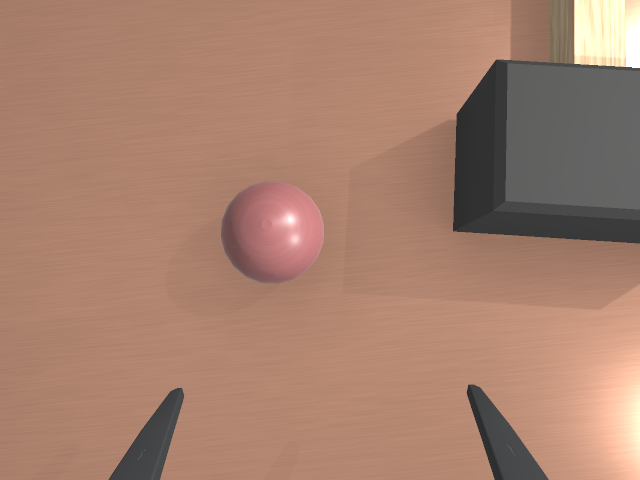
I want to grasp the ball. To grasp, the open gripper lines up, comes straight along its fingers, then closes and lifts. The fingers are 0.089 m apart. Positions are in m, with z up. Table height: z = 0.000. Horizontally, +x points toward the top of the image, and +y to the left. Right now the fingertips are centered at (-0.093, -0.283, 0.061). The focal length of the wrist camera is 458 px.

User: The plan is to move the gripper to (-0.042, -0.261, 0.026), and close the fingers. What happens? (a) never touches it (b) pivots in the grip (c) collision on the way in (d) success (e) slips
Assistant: d

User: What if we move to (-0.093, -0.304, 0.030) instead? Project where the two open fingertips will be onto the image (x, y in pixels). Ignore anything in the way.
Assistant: (263, 375) and (497, 372)

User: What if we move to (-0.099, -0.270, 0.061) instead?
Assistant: (141, 411) and (427, 407)
